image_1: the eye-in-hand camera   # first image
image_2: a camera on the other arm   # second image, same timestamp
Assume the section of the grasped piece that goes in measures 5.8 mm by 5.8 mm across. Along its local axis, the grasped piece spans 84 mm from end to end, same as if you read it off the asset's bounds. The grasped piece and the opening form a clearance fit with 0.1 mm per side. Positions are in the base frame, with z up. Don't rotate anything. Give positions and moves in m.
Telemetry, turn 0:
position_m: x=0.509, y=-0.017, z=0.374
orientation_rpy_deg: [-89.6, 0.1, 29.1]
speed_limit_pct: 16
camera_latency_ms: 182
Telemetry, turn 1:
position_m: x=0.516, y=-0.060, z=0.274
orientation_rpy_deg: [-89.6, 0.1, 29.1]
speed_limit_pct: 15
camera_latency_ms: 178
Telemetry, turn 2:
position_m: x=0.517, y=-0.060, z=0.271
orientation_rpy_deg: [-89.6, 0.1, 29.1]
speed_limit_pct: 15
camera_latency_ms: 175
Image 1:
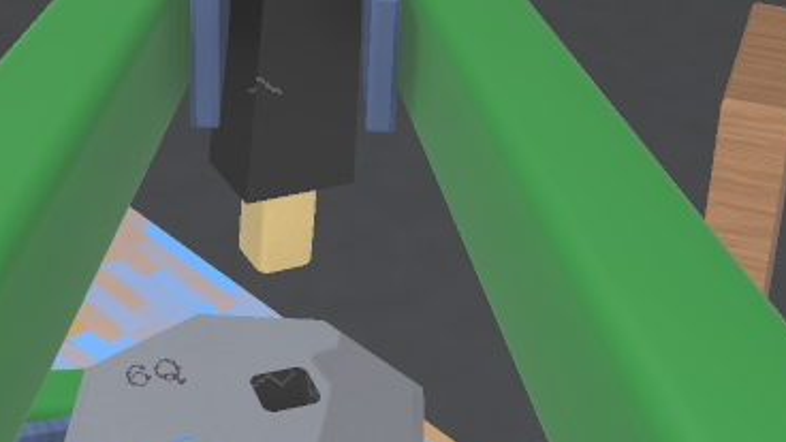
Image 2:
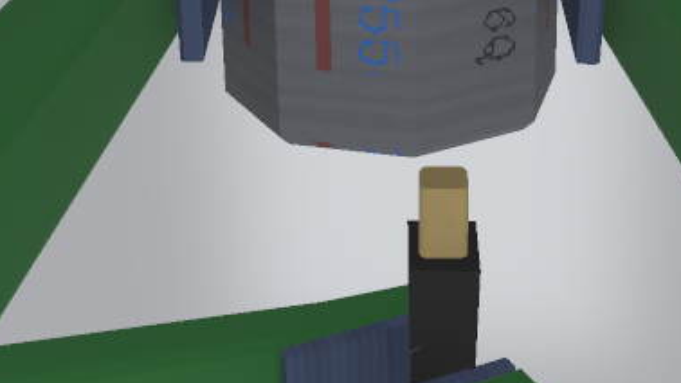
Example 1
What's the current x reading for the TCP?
0.517 m

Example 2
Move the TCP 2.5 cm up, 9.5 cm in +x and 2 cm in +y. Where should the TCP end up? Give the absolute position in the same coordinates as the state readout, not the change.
x=0.612, y=-0.040, z=0.296
